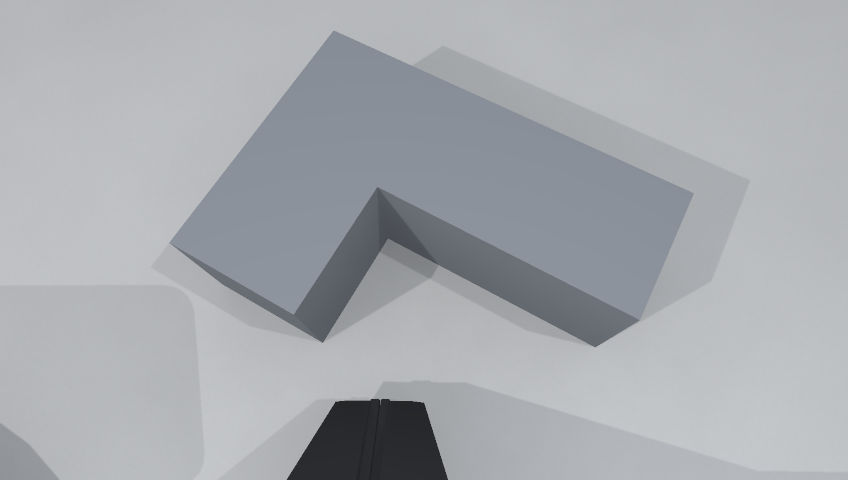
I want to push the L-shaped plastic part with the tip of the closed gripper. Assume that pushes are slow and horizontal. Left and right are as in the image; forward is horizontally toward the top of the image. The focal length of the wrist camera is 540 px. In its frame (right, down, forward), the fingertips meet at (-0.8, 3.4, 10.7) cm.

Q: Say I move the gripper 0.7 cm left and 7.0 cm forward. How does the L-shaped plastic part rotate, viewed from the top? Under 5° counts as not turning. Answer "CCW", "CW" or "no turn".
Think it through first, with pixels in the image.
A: The push goes from (381, 413) to (359, 113).
In the image, it goes mostly up.
The center of mass is at (421, 202). Projected to the push's height, it's at (422, 217).
The push's line passes left of the center of mass.
Pushing up, left of the center of mass, turns it clockwise.
Answer: CW
